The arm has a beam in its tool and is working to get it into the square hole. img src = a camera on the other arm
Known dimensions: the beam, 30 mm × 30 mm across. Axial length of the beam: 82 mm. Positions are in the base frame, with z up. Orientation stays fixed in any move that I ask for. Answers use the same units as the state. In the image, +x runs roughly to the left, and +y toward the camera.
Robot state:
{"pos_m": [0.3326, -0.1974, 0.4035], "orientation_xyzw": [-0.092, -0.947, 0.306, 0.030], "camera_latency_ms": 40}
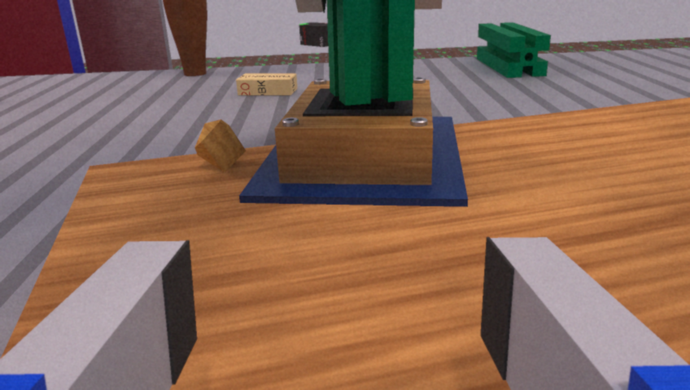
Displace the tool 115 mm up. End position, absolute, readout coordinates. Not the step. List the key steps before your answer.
Now at [0.3326, -0.1974, 0.4035]
Move by [0.0000, 0.0000, 0.1150]
x: 0.3326 + 0.0000 = 0.3326
y: -0.1974 + 0.0000 = -0.1974
z: 0.4035 + 0.1150 = 0.5185
Answer: [0.3326, -0.1974, 0.5185]
